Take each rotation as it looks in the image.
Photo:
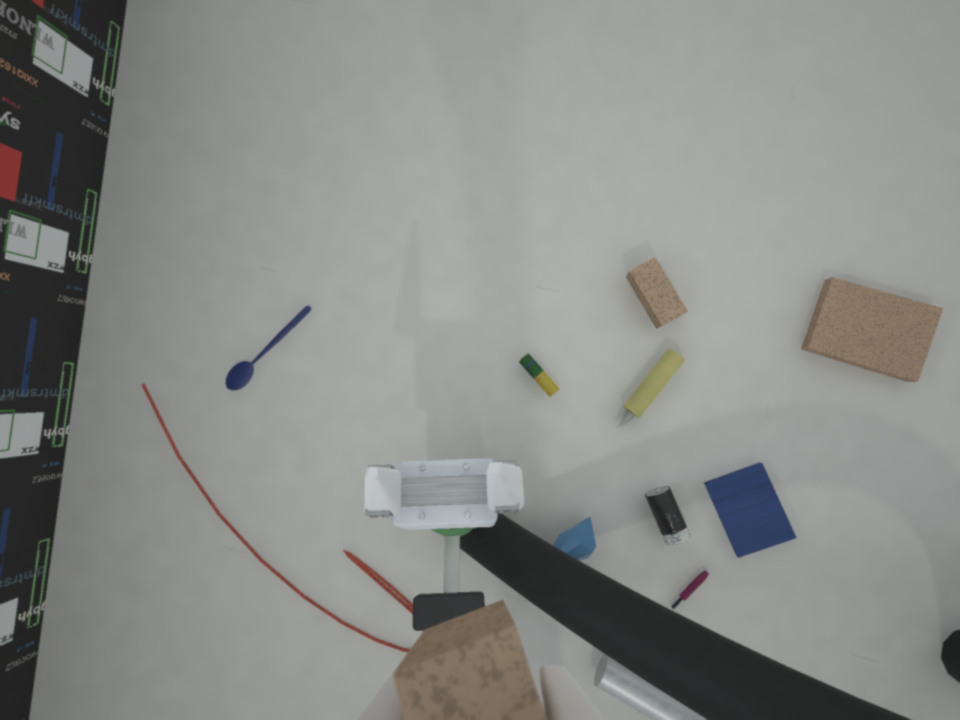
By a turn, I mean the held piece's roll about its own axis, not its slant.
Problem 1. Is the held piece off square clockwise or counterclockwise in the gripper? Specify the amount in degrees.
counterclockwise, 19°
